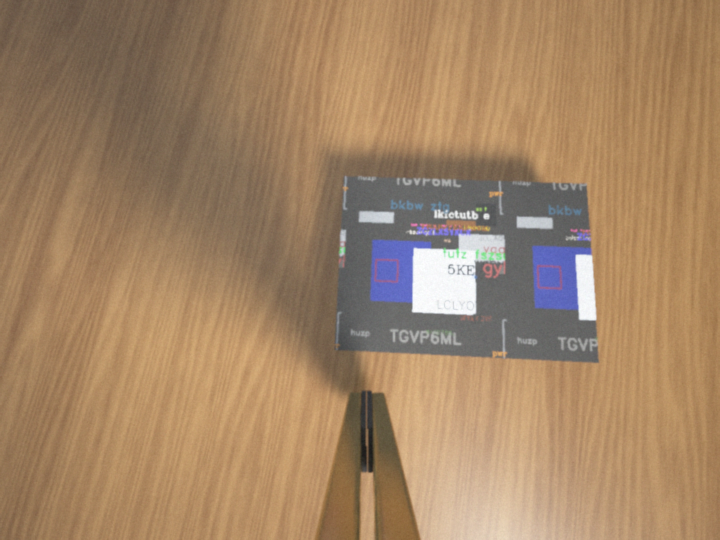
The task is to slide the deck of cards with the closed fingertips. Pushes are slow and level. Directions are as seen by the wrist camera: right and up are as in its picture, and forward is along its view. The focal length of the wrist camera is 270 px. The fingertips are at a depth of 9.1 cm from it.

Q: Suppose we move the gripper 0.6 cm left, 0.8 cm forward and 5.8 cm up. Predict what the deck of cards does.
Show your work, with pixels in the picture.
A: The push goes from [366, 411] to [350, 240].
In the picture, it goes mostly up.
The center of mass is at [456, 267].
The push's line passes left of the center of mass.
Pushing up, left of the center of mass, turns it clockwise.
Answer: It slides, and turns clockwise by about 40° (seen from above).

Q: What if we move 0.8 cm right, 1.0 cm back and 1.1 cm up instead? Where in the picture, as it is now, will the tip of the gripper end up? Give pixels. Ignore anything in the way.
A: [392, 392]

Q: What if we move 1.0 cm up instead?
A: [366, 380]
